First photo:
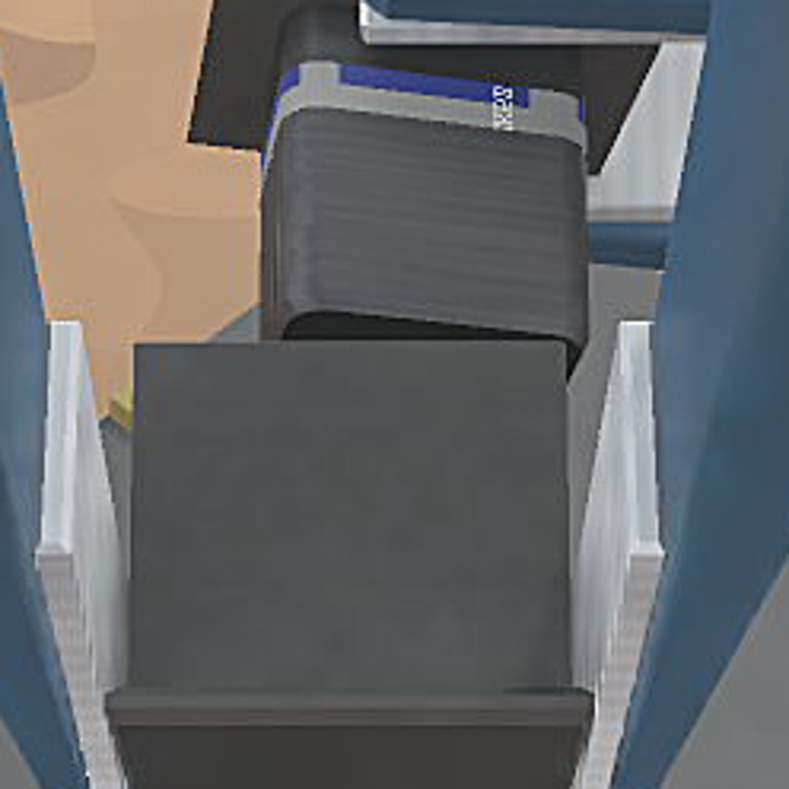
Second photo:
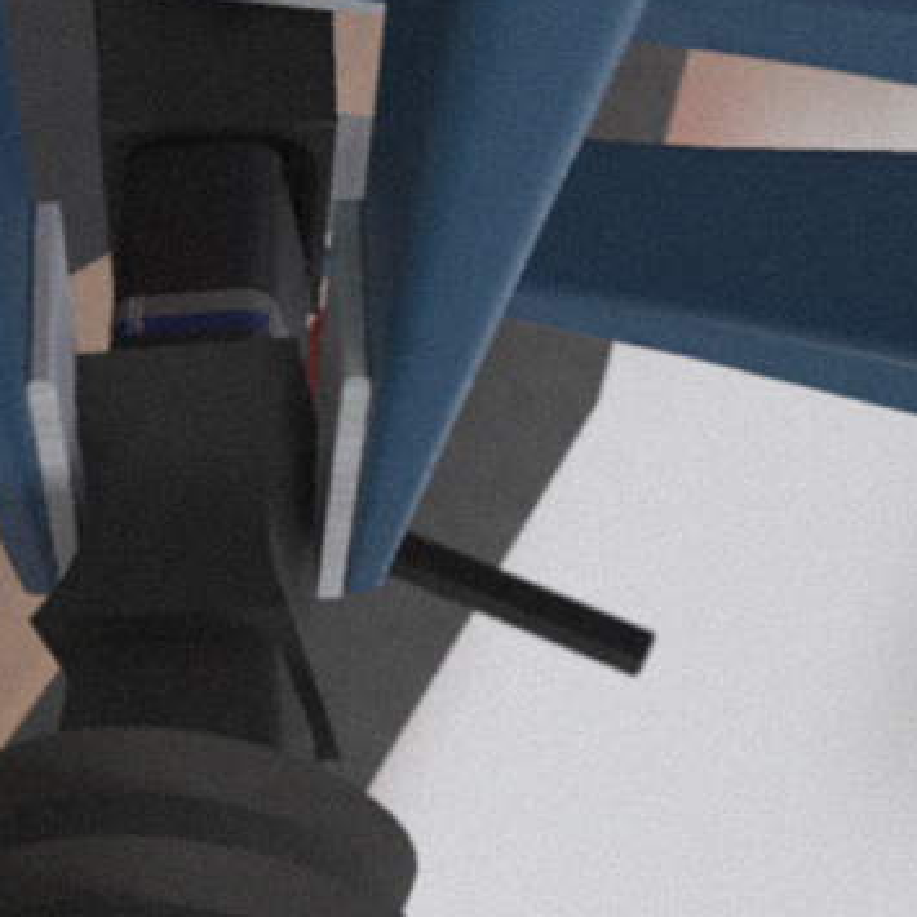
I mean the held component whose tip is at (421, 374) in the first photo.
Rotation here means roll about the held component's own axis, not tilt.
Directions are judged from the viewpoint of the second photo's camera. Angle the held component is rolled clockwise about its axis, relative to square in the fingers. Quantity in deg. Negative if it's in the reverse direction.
-11
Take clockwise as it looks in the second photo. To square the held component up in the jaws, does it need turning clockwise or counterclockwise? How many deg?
clockwise, 11°
